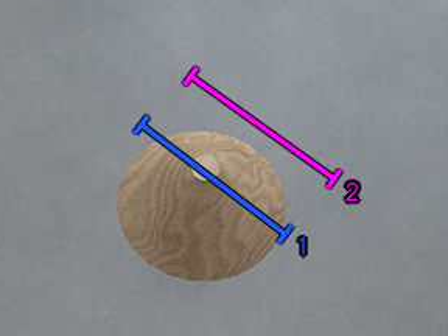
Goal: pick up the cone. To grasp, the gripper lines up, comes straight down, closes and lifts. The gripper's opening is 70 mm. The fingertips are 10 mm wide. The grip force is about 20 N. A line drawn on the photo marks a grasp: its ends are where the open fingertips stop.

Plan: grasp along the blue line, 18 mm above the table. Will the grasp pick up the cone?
No.
